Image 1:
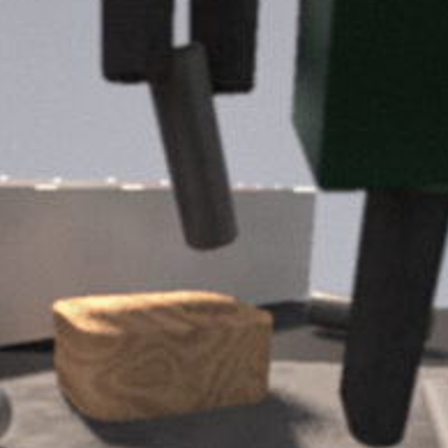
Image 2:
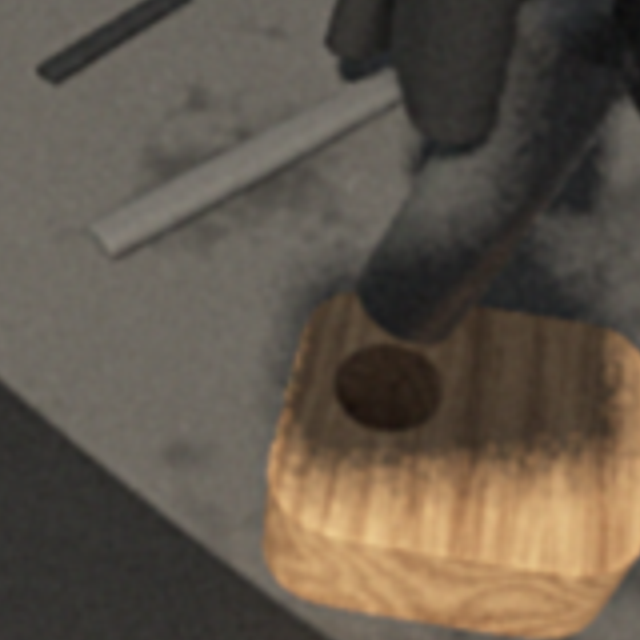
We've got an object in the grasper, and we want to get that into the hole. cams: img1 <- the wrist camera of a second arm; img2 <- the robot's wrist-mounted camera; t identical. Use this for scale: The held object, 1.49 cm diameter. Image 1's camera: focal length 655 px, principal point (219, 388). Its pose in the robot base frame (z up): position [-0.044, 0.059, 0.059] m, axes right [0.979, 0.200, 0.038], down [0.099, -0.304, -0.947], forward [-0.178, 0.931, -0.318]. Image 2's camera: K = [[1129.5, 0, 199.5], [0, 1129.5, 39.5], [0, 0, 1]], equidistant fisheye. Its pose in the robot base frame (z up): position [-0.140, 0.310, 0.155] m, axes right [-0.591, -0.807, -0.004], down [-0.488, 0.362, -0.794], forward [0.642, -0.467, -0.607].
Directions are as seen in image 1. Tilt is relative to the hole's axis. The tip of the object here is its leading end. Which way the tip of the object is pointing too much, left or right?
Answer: It points too much to the right.
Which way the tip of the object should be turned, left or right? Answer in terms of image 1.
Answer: It should be turned to the left.
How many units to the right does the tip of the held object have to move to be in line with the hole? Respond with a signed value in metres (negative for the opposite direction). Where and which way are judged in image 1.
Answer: -0.0003
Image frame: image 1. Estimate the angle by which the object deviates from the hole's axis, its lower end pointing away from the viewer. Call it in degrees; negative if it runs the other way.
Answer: 11
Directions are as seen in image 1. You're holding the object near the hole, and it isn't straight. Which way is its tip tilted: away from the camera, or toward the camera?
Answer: away
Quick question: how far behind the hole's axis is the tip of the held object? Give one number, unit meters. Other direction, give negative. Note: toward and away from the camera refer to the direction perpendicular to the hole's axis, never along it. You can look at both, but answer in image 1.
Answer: 0.0000
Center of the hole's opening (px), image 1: (210, 309)
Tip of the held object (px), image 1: (213, 242)
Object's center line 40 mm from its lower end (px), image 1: (179, 83)
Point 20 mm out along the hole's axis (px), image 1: (212, 236)
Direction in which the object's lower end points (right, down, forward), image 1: [0.20, 0.85, 0.49]
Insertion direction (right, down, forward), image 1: [-0.04, 0.95, 0.32]
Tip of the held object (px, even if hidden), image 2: (403, 306)
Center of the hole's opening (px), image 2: (388, 387)
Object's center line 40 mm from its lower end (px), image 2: (552, 84)
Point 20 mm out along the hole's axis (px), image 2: (406, 298)
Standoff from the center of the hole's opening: 0.0182 m
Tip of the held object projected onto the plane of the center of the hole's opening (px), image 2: (387, 386)
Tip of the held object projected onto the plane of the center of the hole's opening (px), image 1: (211, 309)
